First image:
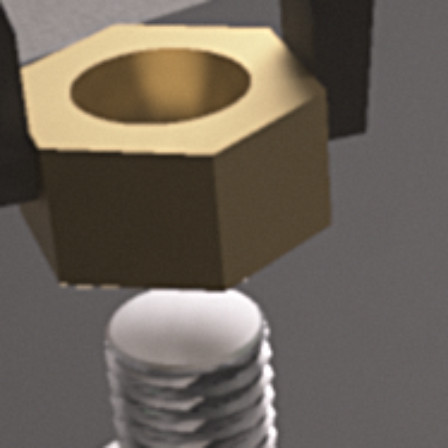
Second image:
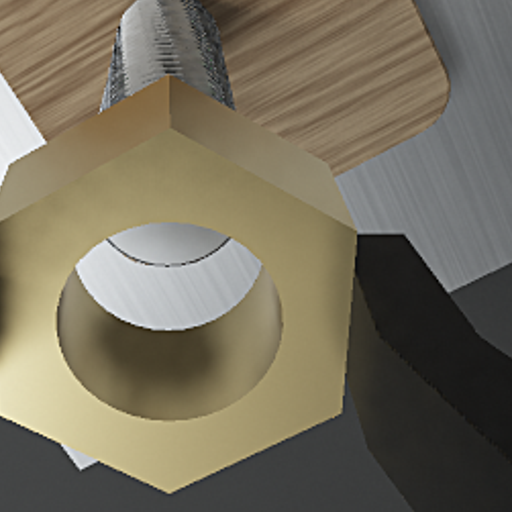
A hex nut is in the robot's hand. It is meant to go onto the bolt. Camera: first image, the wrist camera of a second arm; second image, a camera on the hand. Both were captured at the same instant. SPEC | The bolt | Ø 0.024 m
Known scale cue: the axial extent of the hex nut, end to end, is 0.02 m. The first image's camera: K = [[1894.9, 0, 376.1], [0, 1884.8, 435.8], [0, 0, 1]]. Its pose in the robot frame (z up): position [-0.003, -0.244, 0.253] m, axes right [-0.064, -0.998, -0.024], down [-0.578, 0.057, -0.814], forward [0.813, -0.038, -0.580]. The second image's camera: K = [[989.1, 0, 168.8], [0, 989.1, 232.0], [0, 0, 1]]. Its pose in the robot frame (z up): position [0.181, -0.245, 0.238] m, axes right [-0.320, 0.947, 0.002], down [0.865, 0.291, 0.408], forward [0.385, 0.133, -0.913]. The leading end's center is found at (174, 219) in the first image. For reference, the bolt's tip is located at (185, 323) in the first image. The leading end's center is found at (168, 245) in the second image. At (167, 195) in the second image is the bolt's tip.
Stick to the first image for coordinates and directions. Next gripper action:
It's lined up and straight, so guide it straight on.
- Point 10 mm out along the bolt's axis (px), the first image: (179, 263)
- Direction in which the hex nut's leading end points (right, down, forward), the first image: [0.03, 0.81, 0.58]
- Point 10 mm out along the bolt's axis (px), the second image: (167, 223)
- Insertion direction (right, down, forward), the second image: [0.00, -0.41, 0.91]
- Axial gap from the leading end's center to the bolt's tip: 17.1 mm
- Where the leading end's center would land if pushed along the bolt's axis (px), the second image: (168, 195)
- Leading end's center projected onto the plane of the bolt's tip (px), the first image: (184, 323)
